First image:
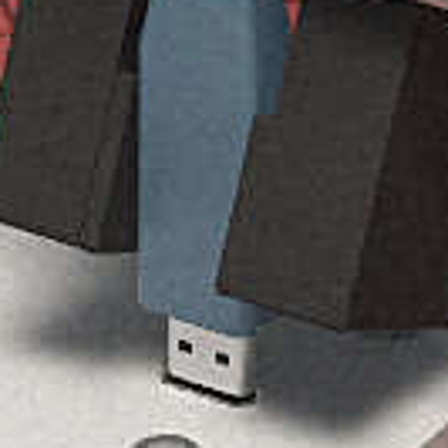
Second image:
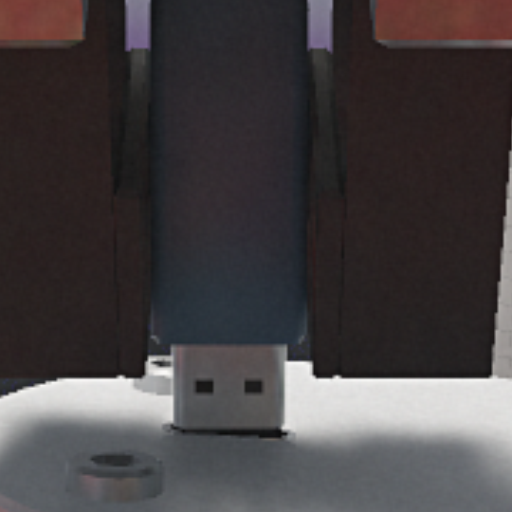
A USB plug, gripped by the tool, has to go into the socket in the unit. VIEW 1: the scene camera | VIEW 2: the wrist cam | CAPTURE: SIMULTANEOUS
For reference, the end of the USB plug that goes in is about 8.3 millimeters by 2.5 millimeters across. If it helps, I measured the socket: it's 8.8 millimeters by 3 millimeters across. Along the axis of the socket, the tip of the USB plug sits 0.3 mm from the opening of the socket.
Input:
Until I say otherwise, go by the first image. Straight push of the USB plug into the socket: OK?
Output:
No. Tilt the USB plug's tail end 3° left, pivoting on its tip. Roll it 5° clockwise, as seen from its tail end. Then guide it straight in.
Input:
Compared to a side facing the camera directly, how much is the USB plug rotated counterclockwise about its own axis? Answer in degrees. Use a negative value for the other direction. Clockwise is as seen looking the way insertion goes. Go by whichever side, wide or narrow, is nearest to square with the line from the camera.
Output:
-32
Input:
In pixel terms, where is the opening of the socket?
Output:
[210, 385]
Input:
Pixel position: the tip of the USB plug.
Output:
[211, 381]
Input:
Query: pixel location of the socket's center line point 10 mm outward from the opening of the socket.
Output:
[205, 280]
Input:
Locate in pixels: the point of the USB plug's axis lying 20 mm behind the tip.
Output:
[215, 167]
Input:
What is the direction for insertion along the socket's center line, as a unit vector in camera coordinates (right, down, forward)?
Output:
[-0.02, 0.85, 0.53]
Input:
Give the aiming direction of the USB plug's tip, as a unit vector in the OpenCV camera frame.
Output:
[-0.08, 0.85, 0.52]
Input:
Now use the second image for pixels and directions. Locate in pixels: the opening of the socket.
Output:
[229, 431]
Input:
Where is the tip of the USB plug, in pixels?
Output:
[229, 426]
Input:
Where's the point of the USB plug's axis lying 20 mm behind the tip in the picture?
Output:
[229, 158]
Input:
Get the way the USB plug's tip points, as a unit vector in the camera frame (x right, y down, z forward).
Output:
[0.00, 0.99, 0.16]
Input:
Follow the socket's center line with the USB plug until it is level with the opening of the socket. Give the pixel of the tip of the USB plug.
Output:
[228, 431]
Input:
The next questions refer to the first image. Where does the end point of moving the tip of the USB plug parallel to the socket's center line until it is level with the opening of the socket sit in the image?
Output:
[211, 385]
